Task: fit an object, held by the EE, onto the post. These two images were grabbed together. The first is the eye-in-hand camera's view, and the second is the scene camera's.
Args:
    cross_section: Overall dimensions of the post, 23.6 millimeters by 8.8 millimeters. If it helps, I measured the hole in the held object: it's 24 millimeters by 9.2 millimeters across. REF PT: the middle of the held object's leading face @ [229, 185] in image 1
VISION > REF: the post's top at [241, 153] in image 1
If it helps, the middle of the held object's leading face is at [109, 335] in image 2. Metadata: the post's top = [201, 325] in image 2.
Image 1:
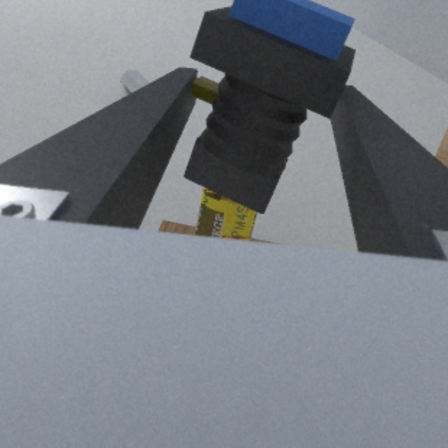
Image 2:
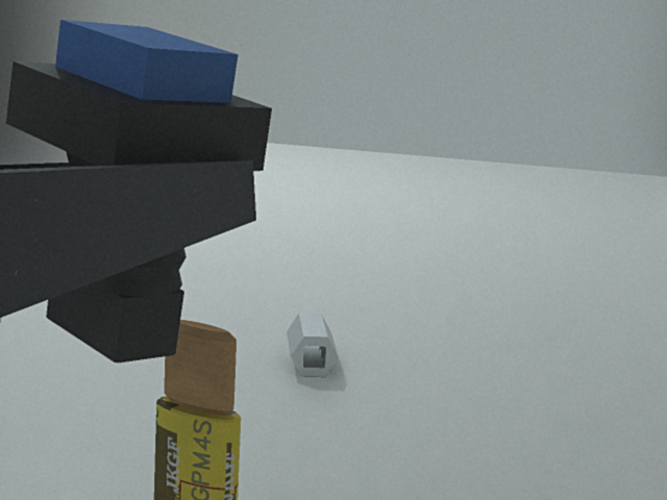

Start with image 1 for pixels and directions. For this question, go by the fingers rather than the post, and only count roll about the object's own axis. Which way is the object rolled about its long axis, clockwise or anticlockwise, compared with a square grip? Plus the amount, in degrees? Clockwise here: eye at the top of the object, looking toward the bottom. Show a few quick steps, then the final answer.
Across its bottom, its midline runs from [191, 167] to [268, 203]
Square in the fingers, that would run from [188, 171] to [270, 198]
So it's rolled about 12° clockwise
=> 12 deg clockwise
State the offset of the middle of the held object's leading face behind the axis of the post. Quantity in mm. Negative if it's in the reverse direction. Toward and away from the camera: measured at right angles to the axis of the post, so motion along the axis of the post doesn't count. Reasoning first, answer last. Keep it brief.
Image 1: bottom at [229, 185], post at [241, 153]
Image 2: bottom at [109, 335], post at [201, 325]
Let g be the gap along the axis, d the offset away from image 1's camera, and s the offset to the right in image 1
s ≈ -1.8 mm
In image 1 it looks -12.8 mm out along the axis: 0.88 g + 0.48 d = -12.8
In image 2 it looks -22.2 mm across the axis (right is positive): 0.65 d + 0.76 s = -22.2
Solving: g = 2.9 mm, d = -32.0 mm
=> -32.0
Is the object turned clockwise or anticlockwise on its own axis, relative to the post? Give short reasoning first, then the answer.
Across its bottom, its midline runs from [191, 167] to [268, 203]
Matched to the post, that would run from [188, 171] to [270, 198]
So it's rolled about 13° clockwise
=> clockwise
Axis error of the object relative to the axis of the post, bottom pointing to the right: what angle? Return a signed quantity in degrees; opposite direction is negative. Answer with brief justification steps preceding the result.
Bottom at [229, 185]
50 mm back along its center line: [276, 66]
If it were straight, that would be at [257, 61]
The difference has a component of 19.1 px to the right
At about 2.93 px/mm, that's 19.1 / 2.93 = 6.5 mm
Its top leans asin(6.5 / 50) = 7° that way, so its bottom points to the left
=> -7
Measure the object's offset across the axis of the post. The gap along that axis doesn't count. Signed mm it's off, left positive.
1.8 mm
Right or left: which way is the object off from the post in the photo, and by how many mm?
Left, 1.8 mm
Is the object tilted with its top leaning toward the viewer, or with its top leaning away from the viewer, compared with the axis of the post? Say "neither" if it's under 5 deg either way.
neither
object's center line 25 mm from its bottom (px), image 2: [122, 238]
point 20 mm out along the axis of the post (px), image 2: [203, 252]
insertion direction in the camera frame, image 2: [-0.05, 0.98, 0.19]
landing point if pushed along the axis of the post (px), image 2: [109, 347]
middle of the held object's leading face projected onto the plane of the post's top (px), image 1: [228, 191]
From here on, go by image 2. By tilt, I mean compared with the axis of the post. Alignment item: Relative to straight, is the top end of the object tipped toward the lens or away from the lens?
The top end is tipped 5° toward the lens.
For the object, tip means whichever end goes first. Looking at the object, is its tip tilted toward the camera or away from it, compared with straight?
away
